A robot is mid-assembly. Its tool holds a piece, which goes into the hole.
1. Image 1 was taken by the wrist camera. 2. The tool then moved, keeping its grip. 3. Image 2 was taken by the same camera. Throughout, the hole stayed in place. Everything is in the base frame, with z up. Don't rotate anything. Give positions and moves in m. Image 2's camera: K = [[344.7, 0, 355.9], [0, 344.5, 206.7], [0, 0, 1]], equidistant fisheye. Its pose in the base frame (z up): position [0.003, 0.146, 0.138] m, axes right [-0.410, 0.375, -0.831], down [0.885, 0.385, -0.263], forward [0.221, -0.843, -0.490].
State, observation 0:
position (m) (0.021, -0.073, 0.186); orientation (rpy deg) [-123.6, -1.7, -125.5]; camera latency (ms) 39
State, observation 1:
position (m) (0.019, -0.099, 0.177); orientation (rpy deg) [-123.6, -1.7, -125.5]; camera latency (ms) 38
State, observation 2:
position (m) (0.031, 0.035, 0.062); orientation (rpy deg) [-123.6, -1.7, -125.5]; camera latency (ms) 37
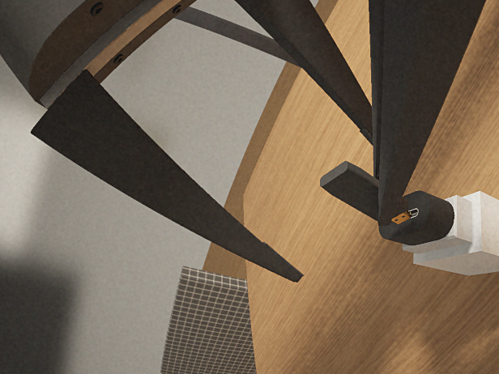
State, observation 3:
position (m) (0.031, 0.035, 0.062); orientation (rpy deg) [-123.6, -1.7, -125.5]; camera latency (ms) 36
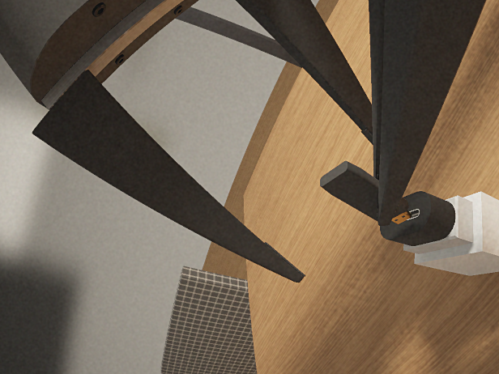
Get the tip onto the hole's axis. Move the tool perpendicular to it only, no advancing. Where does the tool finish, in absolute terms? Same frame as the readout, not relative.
(0.029, 0.033, 0.062)

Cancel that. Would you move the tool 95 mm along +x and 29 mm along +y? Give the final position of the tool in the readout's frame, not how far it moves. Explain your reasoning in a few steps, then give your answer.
Now at (0.031, 0.035, 0.062)
Move by (0.095, 0.029, 0.000)
x: 0.031 + 0.095 = 0.126
y: 0.035 + 0.029 = 0.064
z: 0.062 + 0.000 = 0.062
So: (0.126, 0.064, 0.062)
